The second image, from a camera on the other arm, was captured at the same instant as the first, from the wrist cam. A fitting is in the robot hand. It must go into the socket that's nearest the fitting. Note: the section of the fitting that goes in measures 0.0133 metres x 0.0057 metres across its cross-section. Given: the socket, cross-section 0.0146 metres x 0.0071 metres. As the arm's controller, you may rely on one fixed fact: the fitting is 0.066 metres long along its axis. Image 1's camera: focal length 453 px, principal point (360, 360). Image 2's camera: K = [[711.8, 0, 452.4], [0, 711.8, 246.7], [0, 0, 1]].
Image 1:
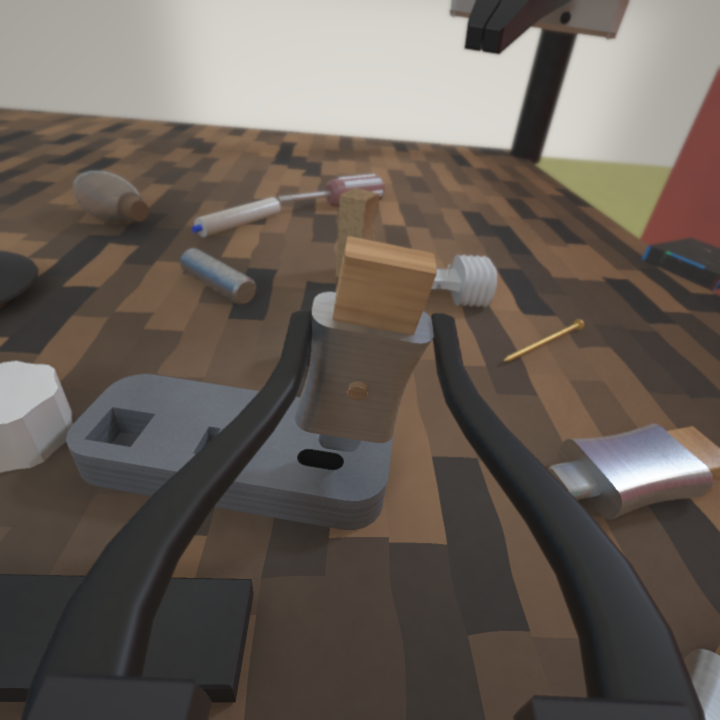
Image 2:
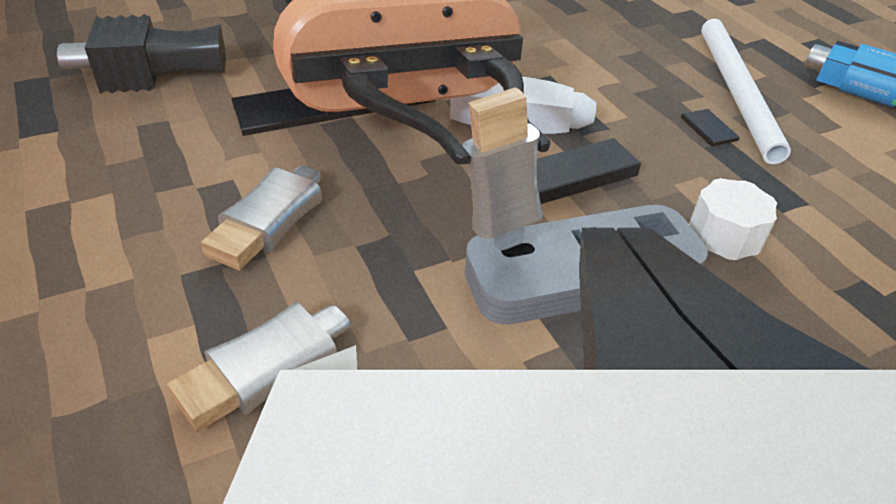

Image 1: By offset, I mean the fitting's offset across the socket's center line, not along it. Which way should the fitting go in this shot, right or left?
It should go left.
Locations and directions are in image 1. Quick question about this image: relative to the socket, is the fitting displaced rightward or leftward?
It's displaced rightward.
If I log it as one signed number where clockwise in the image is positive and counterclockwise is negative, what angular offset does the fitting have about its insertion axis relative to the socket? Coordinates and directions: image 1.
-7°
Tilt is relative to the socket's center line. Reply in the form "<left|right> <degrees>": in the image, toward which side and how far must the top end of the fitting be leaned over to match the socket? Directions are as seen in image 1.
left 7
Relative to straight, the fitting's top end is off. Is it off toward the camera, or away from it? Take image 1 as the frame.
toward
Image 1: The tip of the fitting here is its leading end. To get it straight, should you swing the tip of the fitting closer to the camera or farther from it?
closer
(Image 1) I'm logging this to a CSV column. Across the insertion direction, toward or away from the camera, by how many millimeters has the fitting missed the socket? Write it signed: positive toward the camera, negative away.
-0.8
